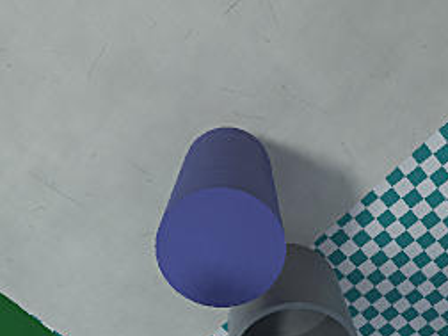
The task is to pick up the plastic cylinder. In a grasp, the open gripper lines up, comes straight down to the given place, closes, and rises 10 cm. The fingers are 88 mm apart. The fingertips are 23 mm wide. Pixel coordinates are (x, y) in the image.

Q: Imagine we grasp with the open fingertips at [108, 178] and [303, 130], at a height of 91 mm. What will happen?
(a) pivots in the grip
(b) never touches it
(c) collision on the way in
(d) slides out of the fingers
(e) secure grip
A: d
